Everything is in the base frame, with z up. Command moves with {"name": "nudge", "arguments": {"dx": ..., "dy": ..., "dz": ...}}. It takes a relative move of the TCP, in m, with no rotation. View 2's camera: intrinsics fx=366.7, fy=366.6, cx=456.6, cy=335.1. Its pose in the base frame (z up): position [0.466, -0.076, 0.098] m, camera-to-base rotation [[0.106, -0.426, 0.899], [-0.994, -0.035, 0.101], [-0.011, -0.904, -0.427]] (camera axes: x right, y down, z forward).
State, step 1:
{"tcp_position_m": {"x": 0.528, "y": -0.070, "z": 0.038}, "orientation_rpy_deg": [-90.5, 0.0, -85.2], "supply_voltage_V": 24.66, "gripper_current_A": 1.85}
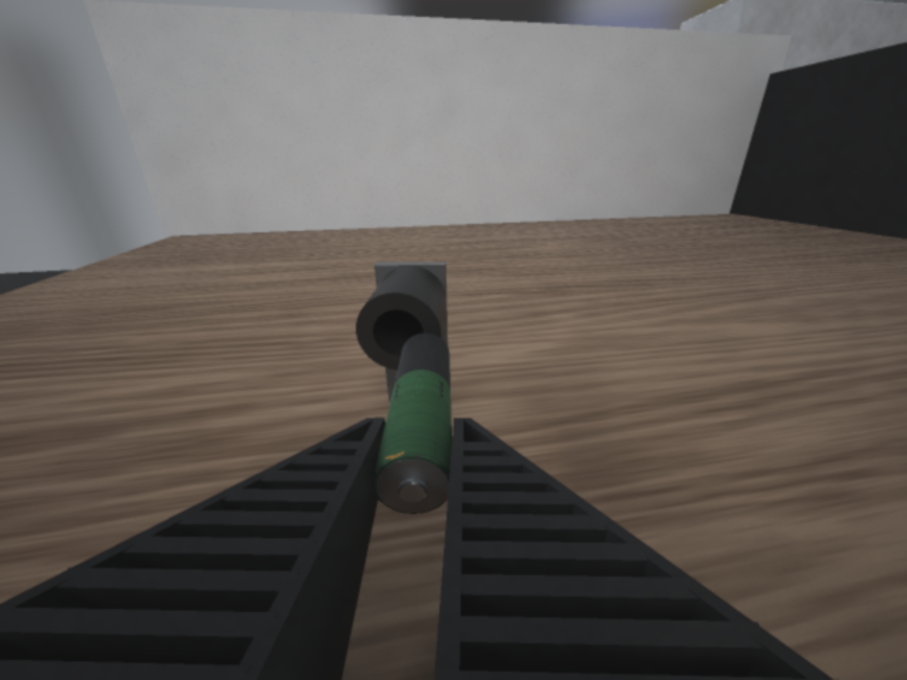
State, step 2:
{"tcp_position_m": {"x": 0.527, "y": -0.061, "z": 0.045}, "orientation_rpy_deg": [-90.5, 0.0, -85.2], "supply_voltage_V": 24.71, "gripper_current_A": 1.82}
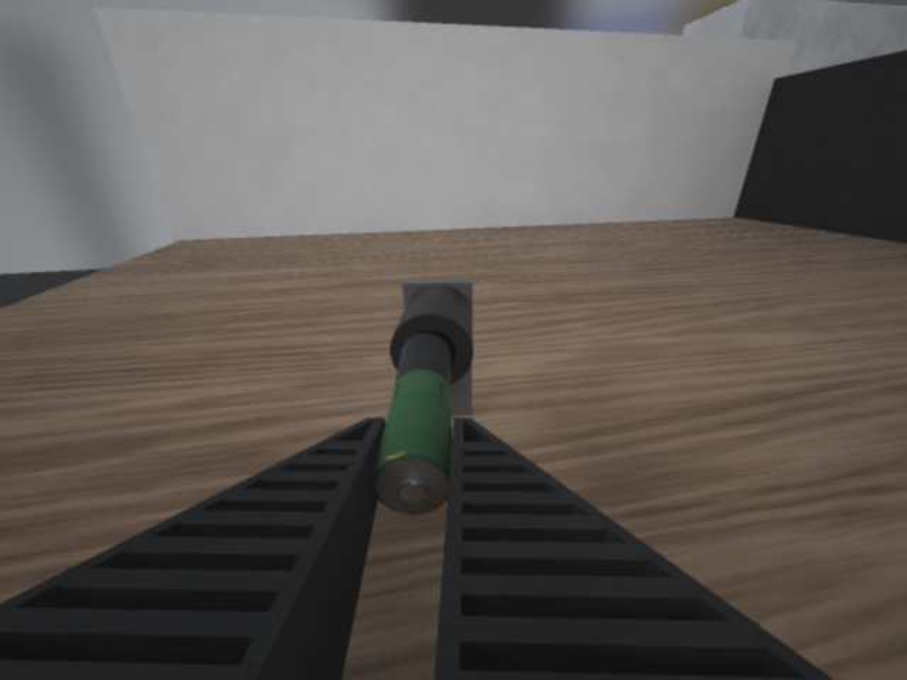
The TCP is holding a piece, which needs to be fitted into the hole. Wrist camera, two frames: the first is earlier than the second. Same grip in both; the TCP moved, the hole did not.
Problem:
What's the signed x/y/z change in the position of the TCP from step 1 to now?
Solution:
{"x": -0.001, "y": 0.009, "z": 0.007}

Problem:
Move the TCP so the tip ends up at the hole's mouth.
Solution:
{"name": "nudge", "arguments": {"dx": 0.001, "dy": -0.002, "dz": 0.000}}
